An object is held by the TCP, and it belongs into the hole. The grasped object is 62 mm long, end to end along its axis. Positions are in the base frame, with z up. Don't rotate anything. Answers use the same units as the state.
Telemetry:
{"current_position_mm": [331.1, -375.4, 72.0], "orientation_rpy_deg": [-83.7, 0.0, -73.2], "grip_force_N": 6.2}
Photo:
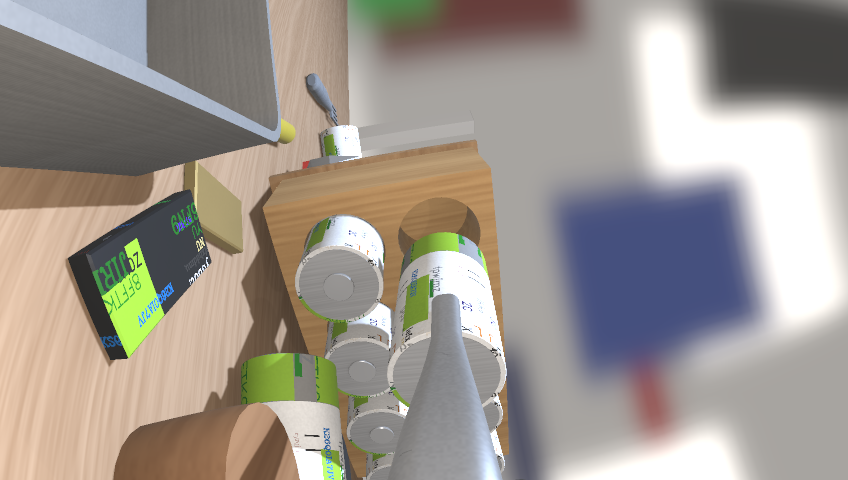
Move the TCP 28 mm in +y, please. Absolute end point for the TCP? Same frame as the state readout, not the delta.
[331.1, -347.4, 72.0]
